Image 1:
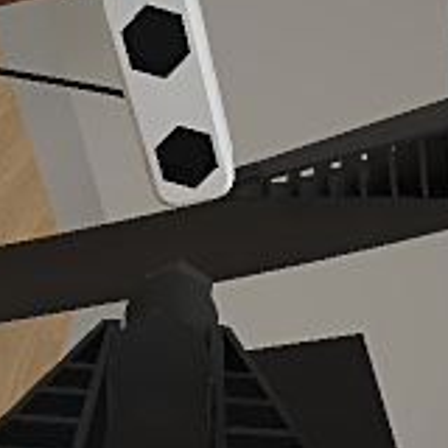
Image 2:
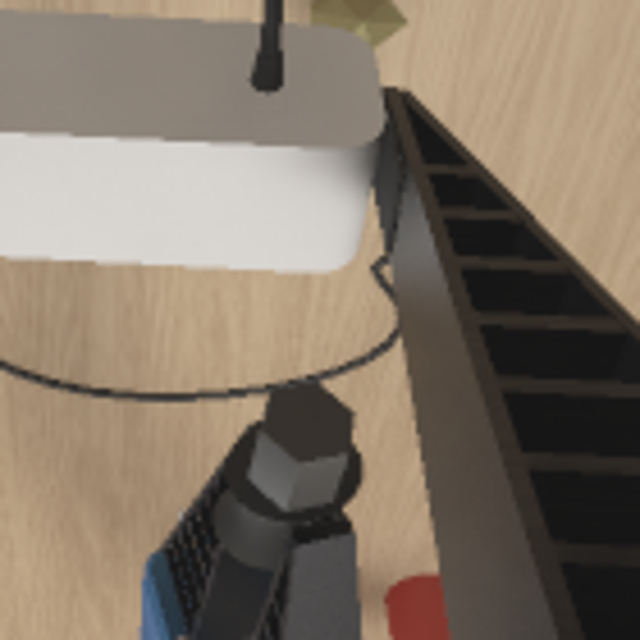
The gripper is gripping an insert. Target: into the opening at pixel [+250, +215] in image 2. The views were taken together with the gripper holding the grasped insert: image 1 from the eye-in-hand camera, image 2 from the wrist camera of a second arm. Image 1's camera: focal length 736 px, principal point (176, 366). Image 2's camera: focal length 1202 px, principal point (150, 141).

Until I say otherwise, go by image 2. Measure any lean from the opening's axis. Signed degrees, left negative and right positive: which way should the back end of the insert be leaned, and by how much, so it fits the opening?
+3°
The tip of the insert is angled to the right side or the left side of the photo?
It is angled to the right side.
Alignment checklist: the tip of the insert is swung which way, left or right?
right
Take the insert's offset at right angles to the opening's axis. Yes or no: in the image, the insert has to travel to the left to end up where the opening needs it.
Yes
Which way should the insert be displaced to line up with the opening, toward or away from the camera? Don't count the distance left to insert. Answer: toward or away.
toward
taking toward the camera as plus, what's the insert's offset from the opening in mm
-7.1 mm
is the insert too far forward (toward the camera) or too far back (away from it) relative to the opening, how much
too far back, 7.1 mm
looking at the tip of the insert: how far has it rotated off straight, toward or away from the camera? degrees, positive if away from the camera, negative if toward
-3°
